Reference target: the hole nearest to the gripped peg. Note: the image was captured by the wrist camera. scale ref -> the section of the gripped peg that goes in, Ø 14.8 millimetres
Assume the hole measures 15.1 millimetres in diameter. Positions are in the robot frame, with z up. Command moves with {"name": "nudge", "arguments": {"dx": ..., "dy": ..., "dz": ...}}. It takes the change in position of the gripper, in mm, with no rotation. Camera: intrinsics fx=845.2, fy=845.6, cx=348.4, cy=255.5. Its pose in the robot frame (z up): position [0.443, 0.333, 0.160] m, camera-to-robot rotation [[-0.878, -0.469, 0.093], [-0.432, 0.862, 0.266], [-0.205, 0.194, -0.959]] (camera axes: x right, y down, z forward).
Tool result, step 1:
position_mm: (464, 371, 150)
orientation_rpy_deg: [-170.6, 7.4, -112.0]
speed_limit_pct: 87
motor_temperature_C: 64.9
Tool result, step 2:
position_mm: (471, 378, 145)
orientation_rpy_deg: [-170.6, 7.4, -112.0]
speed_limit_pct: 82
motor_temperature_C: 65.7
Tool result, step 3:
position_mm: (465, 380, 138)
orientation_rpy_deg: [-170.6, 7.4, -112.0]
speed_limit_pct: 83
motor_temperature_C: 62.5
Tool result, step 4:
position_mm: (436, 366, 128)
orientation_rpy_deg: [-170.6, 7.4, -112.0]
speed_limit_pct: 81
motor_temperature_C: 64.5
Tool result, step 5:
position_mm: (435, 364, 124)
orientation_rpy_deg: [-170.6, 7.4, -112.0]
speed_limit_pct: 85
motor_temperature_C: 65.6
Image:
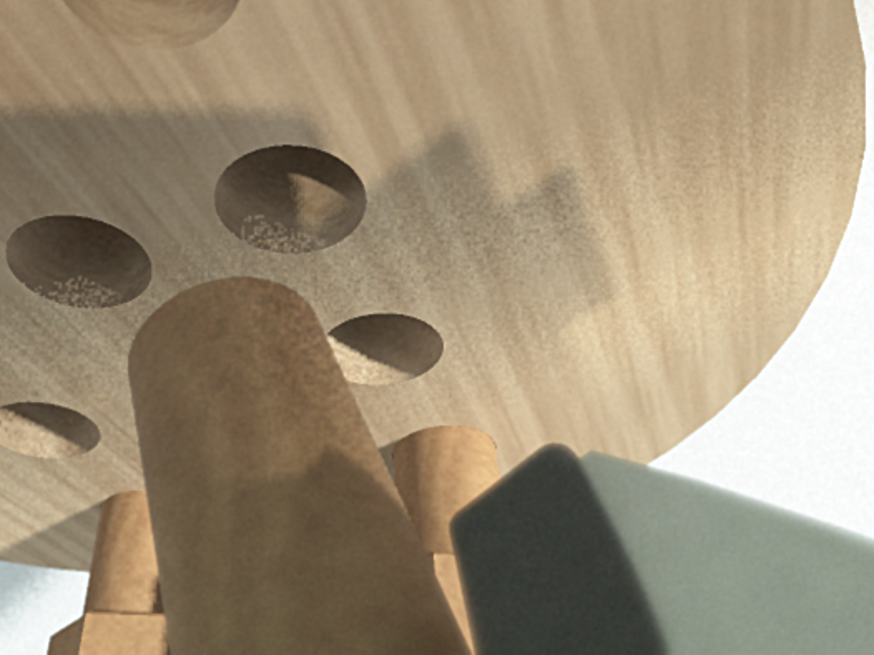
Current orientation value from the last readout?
[-170.6, 7.4, -112.0]

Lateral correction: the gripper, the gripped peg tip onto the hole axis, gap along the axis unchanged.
{"name": "nudge", "arguments": {"dx": -5, "dy": 3, "dz": -4}}

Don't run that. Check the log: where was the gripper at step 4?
(436, 366, 128)
